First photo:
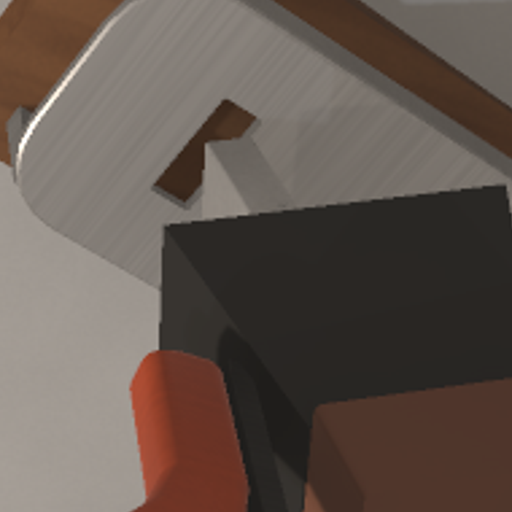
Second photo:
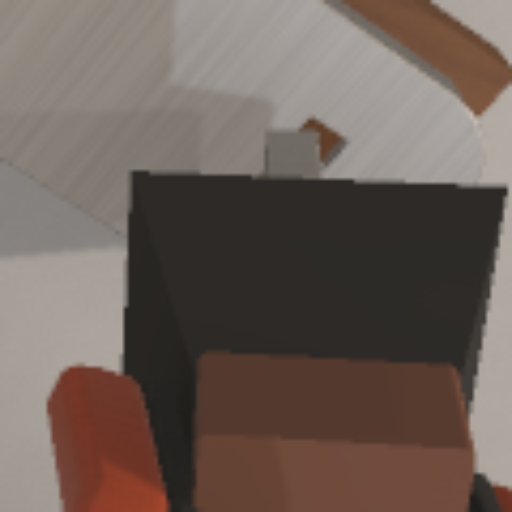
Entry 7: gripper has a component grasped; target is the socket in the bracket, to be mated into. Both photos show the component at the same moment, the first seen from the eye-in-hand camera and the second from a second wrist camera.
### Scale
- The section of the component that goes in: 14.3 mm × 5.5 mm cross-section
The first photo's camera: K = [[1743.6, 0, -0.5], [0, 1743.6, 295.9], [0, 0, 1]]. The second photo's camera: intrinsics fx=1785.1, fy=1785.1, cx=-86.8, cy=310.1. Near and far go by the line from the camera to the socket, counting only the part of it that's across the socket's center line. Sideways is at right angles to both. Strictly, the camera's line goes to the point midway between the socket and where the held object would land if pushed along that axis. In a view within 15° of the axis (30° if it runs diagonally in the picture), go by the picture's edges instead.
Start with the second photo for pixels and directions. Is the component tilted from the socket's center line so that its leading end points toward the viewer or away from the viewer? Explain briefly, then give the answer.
Leading end at (286, 184)
50 mm back along its center line: (308, 436)
If it were straight, that would be at (384, 441)
The difference has a component of 26.6 px toward the viewer
At about 8.89 px/mm, that's 26.6 / 8.89 = 3.0 mm
Its tail end leans asin(3.0 / 50) = 3° that way, so its leading end points away from the viewer
Answer: Away
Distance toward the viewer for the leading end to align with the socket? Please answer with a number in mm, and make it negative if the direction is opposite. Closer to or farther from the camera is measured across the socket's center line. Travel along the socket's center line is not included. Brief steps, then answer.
The second photo: leading end at (286, 184), socket at (289, 175)
The first photo: leading end at (224, 191), socket at (206, 155)
Let g be the gap along the axis, d the offset away from the second photo's camera, and s the offset to the right in the second photo
s ≈ -0.6 mm
In the second photo it looks 0.9 mm out along the axis: 0.49 g + 0.87 d = 0.9
In the first photo it looks 4.6 mm out along the axis: 0.5 g - 0.86 d + 0.08 s = 4.6
Solving: g = 5.6 mm, d = -2.1 mm
Answer: -2.1
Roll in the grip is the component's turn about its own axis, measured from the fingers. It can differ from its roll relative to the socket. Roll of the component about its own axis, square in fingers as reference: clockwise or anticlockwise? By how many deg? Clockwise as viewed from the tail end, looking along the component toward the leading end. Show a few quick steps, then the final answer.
Across its leading end, its midline runs from (263, 183) to (310, 185)
Square in the fingers, that would run from (265, 175) to (307, 193)
So it's rolled about 22° anticlockwise
Answer: 22° anticlockwise
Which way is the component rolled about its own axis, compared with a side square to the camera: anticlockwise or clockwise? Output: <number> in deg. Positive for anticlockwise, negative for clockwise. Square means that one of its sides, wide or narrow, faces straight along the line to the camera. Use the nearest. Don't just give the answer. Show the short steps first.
Across its leading end, its midline runs from (263, 183) to (310, 185)
Square to the camera, that would run from (263, 186) to (310, 182)
So it's rolled about 9° clockwise
Answer: -9
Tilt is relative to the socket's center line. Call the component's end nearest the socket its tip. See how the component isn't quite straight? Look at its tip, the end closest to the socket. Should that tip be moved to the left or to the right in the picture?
Left
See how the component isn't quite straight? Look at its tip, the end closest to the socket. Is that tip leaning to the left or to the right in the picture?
Right
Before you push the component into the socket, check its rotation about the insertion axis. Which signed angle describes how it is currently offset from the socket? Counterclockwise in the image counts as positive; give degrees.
+36°
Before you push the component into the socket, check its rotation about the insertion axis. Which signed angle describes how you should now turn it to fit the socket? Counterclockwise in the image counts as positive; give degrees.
-36°
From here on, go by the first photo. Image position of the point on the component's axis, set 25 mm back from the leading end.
(294, 308)
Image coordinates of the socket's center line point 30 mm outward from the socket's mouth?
(249, 293)
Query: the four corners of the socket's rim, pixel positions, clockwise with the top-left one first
(225, 97), (263, 121), (187, 211), (149, 188)
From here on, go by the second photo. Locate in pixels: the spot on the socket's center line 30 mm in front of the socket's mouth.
(340, 309)
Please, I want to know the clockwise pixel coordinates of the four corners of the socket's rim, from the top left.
(311, 115), (349, 141), (267, 233), (229, 208)
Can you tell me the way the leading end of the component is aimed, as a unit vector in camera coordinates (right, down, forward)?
[0.14, -0.51, 0.85]
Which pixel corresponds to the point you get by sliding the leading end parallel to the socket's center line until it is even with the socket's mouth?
(278, 162)
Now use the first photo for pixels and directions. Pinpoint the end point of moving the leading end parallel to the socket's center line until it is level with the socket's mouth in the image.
(217, 167)
